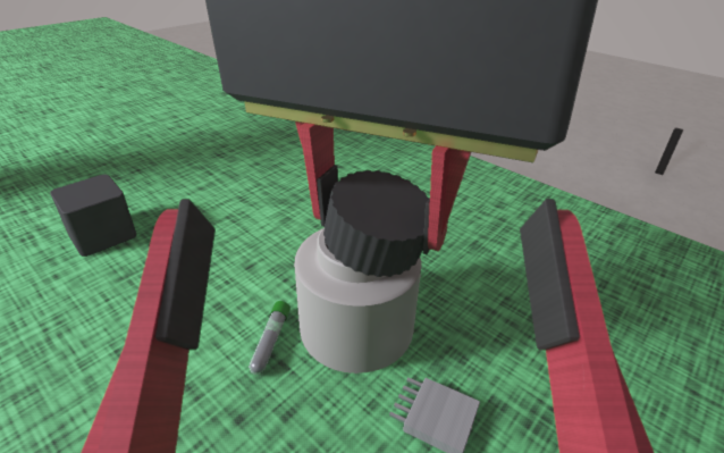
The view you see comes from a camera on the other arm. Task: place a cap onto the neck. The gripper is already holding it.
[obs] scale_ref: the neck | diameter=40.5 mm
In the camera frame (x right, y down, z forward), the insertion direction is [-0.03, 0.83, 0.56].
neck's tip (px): (358, 239)
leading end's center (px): (372, 238)
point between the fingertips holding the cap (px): (378, 231)
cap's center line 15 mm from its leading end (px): (380, 214)
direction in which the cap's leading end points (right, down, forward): [-0.21, 0.75, 0.63]
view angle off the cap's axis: 47°
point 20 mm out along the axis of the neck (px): (359, 205)
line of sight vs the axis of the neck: 52°
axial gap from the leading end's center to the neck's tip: 7.4 mm
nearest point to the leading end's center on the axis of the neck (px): (359, 227)
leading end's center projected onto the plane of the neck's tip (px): (372, 250)
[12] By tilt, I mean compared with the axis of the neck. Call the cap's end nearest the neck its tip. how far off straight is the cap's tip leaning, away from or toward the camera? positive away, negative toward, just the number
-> +6°
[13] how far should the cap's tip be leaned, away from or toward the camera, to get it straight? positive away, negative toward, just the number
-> -6°
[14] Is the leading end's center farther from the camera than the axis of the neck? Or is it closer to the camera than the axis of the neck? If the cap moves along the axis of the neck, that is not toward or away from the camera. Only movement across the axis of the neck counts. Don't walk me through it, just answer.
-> closer
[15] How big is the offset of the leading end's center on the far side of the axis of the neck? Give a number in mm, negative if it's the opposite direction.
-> -8.3
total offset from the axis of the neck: 10.7 mm
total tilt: 12°
